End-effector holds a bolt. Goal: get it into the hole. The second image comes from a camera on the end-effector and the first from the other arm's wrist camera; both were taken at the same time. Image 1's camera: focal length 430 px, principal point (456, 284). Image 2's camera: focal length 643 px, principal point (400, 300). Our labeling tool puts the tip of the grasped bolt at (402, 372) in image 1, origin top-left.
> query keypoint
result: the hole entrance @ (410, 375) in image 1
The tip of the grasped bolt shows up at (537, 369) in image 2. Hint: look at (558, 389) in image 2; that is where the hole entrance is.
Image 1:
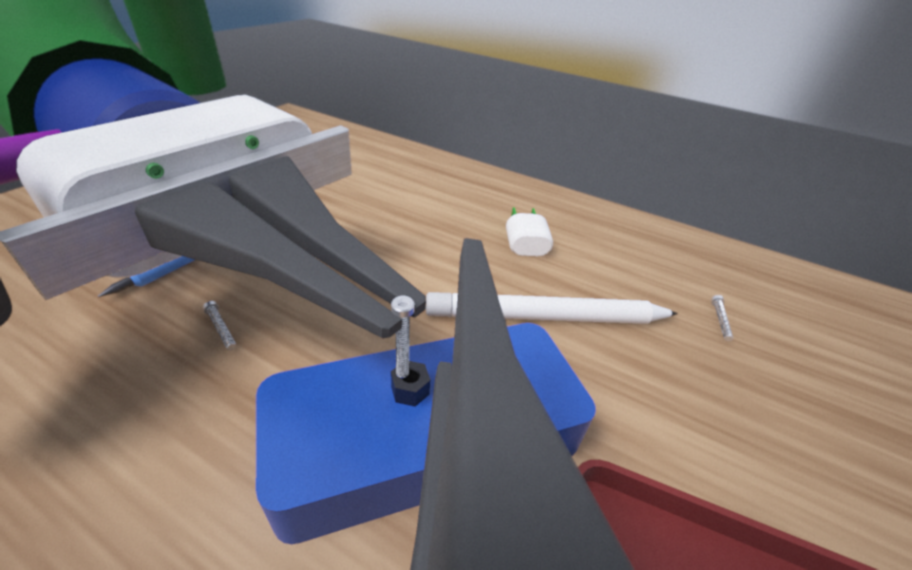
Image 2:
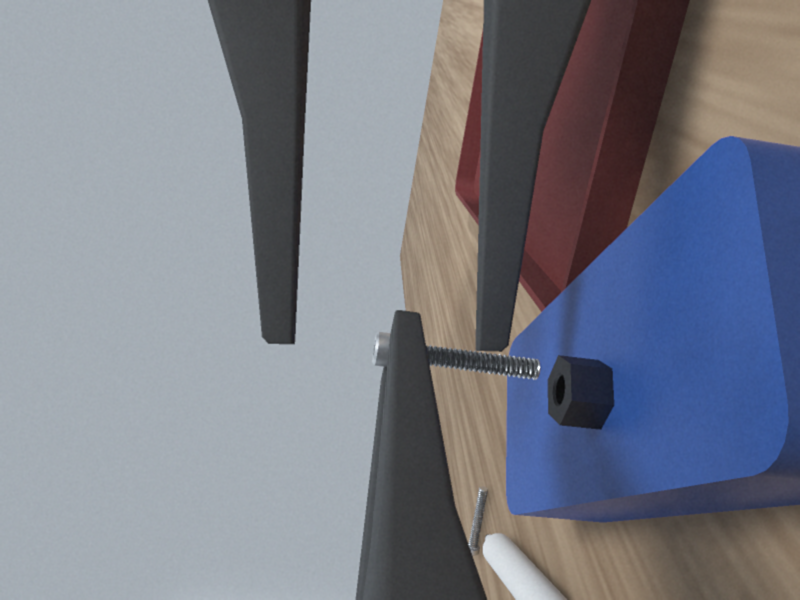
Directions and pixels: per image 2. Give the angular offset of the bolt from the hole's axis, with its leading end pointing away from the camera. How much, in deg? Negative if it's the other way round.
-1

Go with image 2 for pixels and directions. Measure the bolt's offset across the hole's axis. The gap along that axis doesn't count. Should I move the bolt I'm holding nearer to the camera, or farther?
I should move it farther.

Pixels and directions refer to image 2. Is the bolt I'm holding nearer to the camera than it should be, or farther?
It's nearer than it should be.

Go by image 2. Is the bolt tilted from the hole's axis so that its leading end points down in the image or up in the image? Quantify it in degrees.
Down, 1 deg

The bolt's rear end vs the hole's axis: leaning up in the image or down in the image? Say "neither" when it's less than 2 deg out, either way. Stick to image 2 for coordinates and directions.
neither
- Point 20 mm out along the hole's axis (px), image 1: (411, 333)
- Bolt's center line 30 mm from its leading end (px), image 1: (402, 304)
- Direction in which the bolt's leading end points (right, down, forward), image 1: [-0.09, 0.75, 0.65]
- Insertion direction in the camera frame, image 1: [-0.08, 0.76, 0.64]
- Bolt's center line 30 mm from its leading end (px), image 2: (377, 348)
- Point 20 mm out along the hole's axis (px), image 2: (455, 378)
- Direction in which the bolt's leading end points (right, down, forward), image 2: [0.99, 0.14, 0.10]
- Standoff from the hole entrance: 0.0054 m
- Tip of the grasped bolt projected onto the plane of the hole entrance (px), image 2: (565, 372)
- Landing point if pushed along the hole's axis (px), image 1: (402, 383)

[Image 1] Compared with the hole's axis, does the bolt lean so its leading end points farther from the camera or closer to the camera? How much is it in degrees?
Farther, 1 deg
